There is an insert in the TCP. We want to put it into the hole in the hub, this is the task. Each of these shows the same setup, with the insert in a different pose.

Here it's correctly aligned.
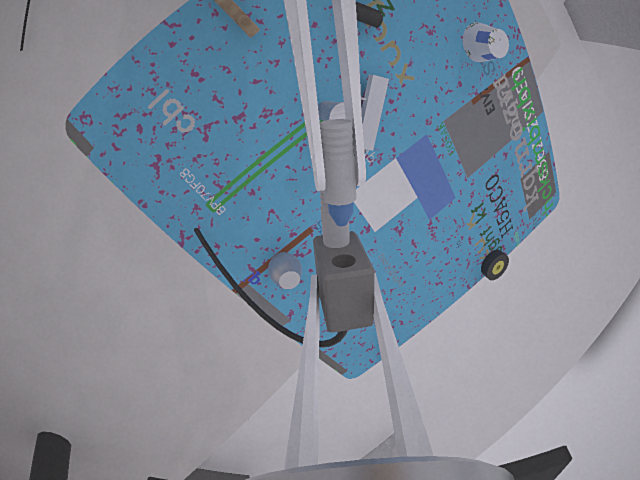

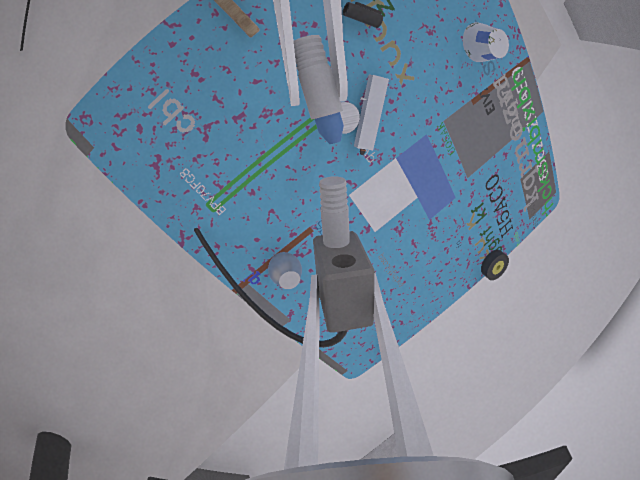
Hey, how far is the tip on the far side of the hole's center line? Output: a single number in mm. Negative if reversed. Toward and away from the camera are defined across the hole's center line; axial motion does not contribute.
+5.4

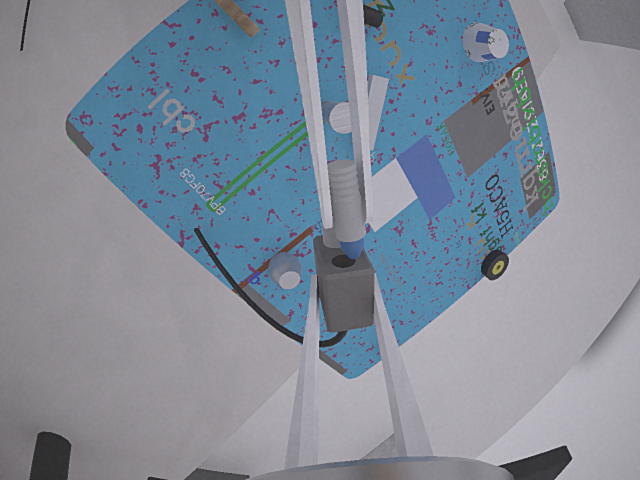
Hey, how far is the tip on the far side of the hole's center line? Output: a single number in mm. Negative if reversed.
+0.4

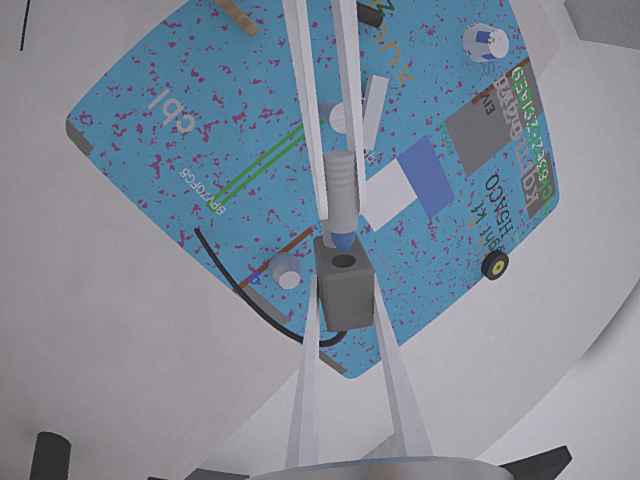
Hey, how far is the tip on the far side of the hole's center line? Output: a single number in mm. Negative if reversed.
+0.2
